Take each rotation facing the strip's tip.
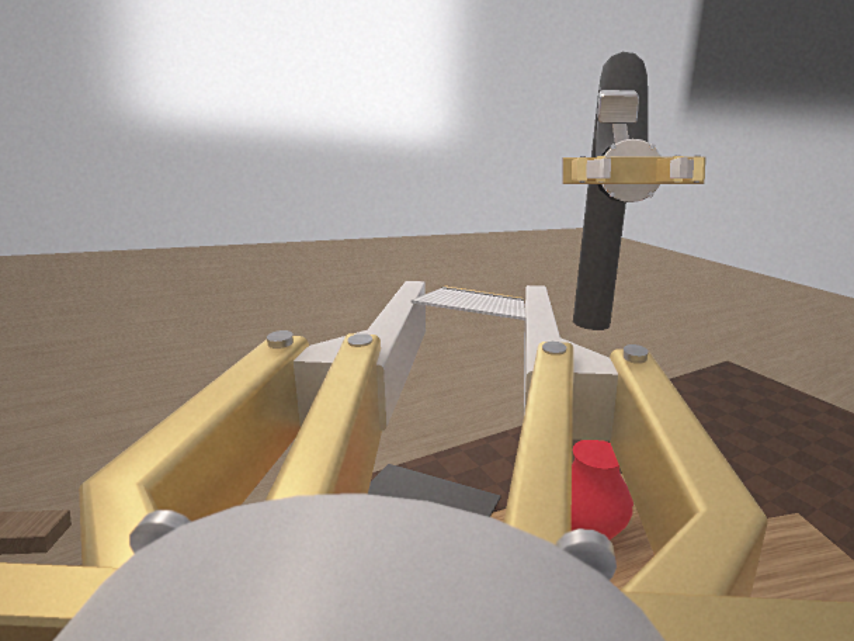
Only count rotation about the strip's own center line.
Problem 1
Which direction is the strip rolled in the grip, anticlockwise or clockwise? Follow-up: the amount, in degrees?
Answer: 6° anticlockwise
